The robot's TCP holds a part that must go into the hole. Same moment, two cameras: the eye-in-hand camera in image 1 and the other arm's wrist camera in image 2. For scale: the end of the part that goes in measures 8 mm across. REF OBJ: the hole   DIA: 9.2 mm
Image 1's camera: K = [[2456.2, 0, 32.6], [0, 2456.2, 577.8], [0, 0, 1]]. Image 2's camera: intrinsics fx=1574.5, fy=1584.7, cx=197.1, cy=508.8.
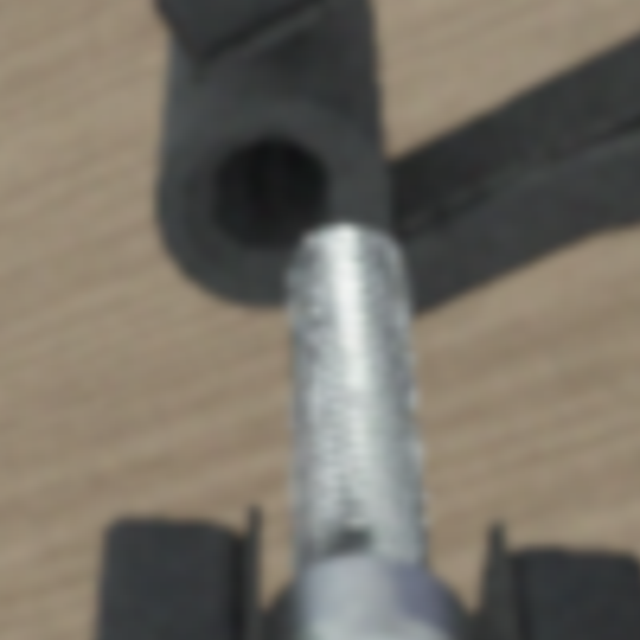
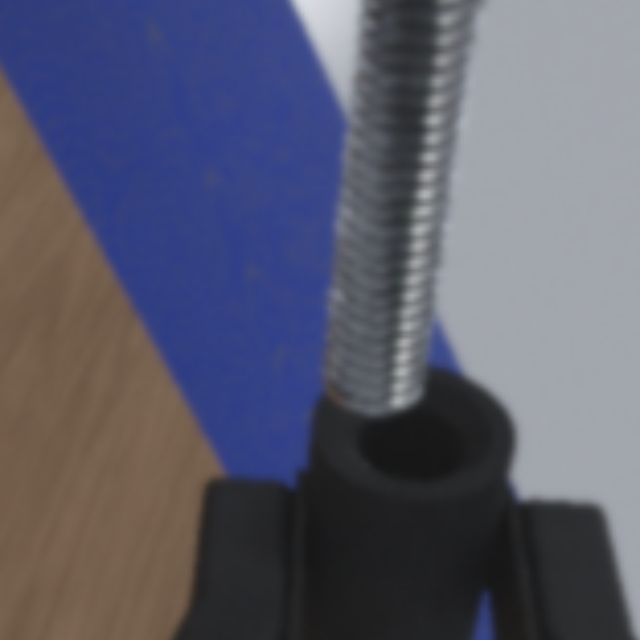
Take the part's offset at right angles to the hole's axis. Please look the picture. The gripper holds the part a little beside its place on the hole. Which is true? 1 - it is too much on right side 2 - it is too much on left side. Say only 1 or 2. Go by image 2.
2

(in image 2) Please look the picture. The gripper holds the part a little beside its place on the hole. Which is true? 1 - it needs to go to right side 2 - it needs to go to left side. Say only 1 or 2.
1

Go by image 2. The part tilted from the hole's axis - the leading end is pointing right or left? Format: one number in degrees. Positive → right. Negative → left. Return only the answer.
0

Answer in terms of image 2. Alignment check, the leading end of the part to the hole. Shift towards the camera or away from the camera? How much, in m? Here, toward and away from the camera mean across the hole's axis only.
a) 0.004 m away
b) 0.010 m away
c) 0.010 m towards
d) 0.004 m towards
a
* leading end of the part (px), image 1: (347, 275)
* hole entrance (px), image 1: (271, 207)
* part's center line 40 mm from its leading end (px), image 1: (364, 620)
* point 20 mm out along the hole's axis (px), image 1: (271, 350)
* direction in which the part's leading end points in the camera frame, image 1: [0.08, -0.58, 0.81]
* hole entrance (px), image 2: (414, 427)
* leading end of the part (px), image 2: (372, 384)
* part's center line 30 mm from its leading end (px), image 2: (419, 21)
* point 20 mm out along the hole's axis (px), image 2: (446, 221)
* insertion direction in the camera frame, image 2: [-0.02, 0.71, 0.70]
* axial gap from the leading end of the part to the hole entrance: 0.007 m
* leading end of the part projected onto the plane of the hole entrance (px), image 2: (363, 453)
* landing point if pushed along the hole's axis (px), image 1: (345, 226)

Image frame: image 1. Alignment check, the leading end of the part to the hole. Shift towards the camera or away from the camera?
towards

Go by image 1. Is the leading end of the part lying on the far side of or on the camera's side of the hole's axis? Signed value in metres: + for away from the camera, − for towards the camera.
0.002
